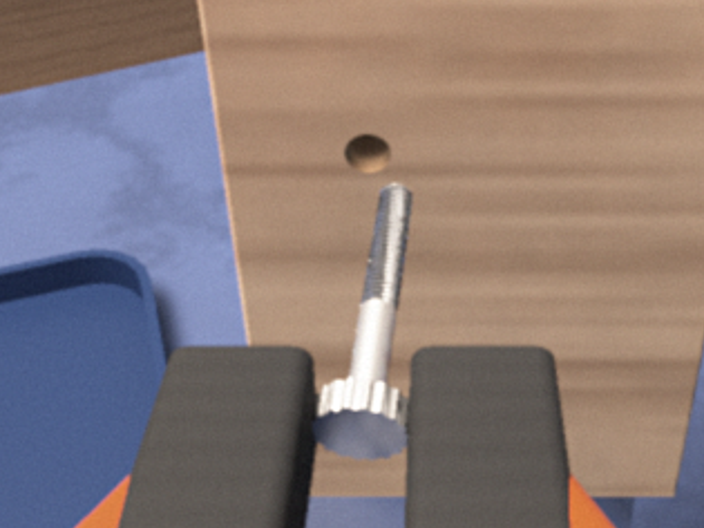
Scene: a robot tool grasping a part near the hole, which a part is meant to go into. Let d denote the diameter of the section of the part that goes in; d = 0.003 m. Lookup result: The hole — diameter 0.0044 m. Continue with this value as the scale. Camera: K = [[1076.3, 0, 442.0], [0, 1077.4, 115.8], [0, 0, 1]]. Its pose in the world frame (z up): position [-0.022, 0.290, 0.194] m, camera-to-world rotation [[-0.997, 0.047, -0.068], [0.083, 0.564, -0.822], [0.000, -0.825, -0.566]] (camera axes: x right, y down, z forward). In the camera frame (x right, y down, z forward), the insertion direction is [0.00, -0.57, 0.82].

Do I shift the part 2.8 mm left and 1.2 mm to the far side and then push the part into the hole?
Not yet. Tilt the part's rear end 4 degrees right and 10 degrees to the near side, pivoting on its tip. Then make that move, and push it straight in.

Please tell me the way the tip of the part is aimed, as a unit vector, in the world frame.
[-0.16, -0.97, 0.16]

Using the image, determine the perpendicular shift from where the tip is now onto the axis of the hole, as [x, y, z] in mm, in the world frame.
[2.9, -0.2, -1.0]

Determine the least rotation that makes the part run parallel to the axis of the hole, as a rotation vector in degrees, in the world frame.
[9, -1, 5]

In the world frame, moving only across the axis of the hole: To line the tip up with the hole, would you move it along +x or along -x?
+x
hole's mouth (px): (367,153)
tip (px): (396,194)
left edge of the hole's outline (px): (344,151)
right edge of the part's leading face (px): (413,196)
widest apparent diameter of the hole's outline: 47 px
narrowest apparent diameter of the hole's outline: 37 px
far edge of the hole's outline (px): (366,172)
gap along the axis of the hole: 7.3 mm
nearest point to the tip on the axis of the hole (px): (363,203)
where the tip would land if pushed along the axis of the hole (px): (399,145)
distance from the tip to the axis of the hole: 3.1 mm
